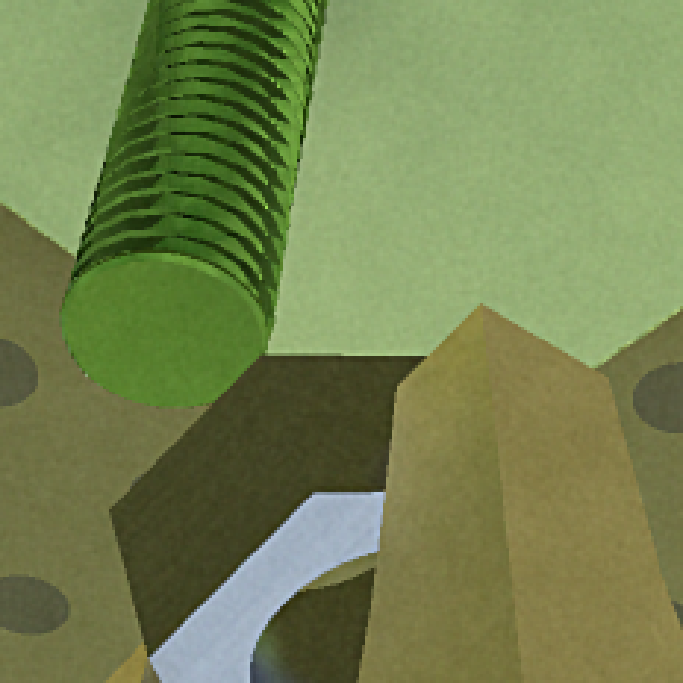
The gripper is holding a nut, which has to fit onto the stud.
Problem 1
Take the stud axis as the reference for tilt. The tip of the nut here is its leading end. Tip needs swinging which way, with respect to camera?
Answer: Toward the camera.

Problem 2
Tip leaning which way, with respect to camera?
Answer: Away from the camera.
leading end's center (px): (323, 500)
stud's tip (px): (164, 336)
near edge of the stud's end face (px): (175, 258)
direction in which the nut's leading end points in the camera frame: [-0.35, -0.56, 0.75]
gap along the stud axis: 10.4 mm
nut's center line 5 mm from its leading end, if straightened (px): (312, 589)
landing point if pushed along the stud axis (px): (343, 337)
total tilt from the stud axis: 20°
